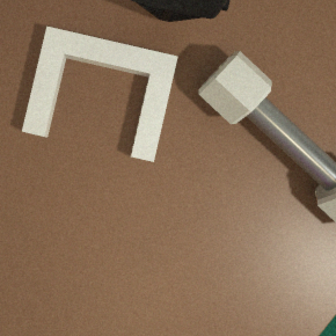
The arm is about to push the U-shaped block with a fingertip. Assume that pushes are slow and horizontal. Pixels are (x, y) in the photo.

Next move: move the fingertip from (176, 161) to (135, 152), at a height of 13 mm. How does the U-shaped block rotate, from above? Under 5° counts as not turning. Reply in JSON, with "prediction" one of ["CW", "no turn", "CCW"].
{"prediction": "CW"}
